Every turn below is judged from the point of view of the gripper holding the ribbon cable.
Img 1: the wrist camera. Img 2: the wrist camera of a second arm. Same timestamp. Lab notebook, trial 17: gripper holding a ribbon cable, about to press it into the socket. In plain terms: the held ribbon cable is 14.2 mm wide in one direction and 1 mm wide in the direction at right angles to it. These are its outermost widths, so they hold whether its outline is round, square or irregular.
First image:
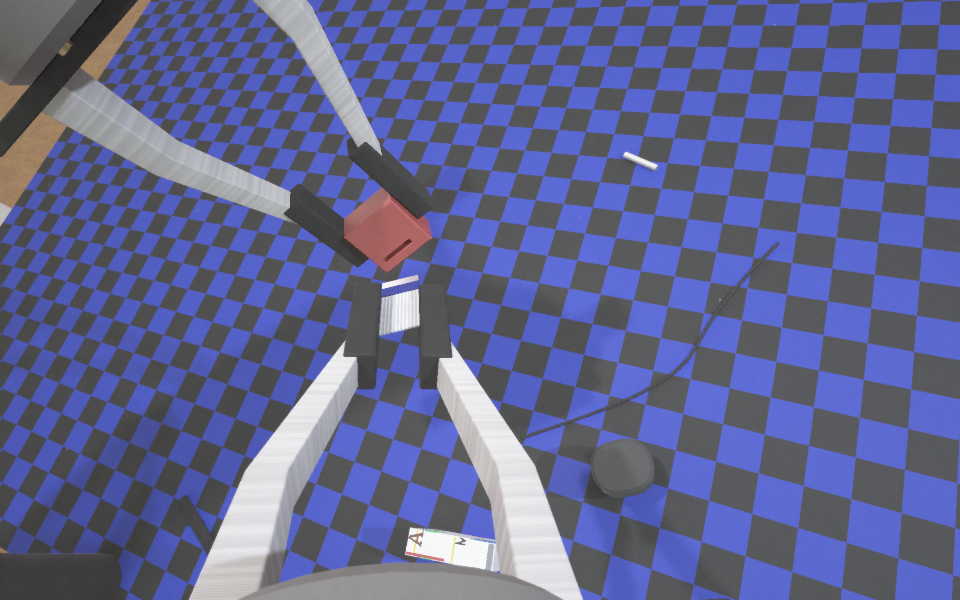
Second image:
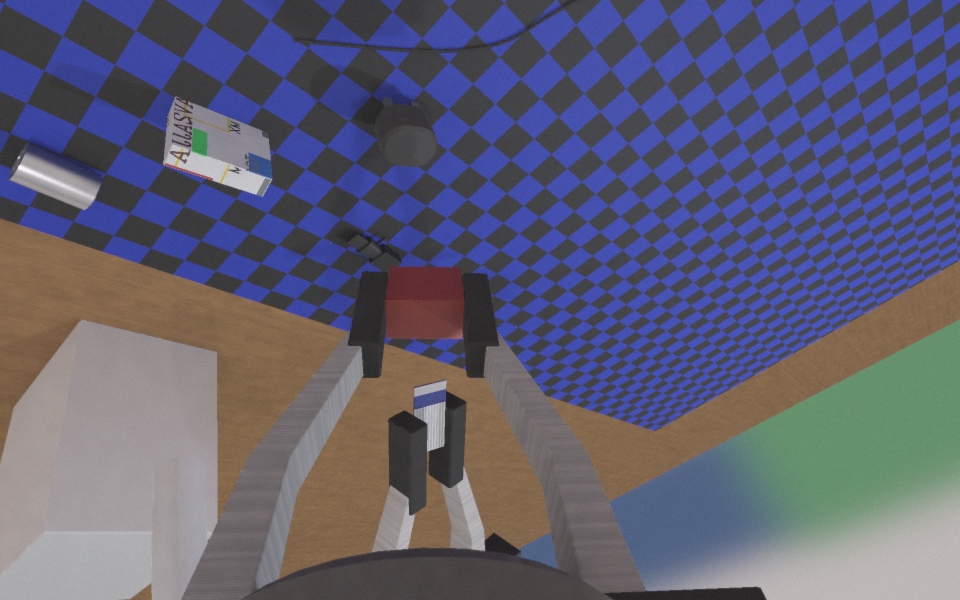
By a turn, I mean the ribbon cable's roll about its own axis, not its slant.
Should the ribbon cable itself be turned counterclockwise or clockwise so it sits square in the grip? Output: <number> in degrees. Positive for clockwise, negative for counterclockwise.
18
